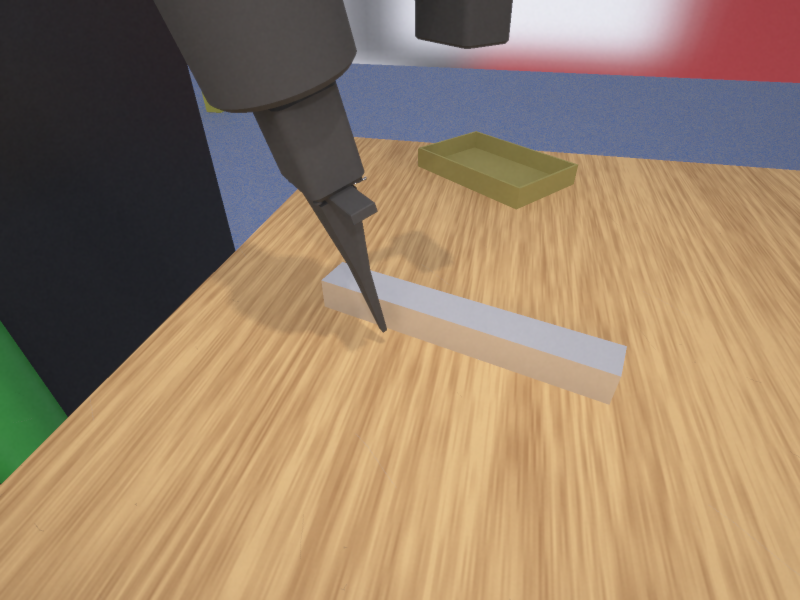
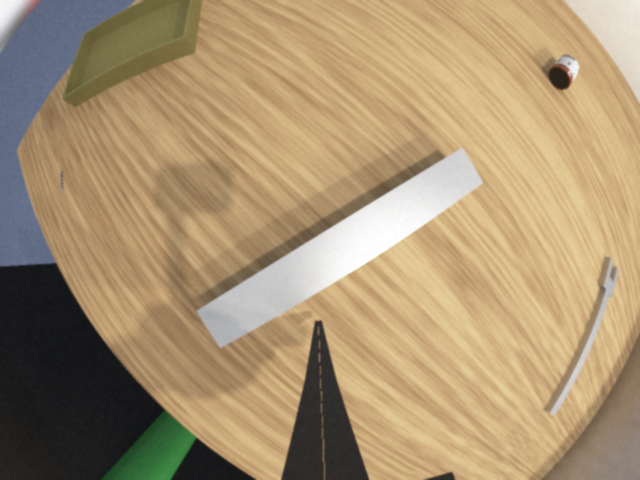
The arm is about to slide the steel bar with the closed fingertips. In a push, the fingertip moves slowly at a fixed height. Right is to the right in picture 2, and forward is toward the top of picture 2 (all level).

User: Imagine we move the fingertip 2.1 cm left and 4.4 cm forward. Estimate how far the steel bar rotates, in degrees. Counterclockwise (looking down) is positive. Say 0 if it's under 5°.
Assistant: -14
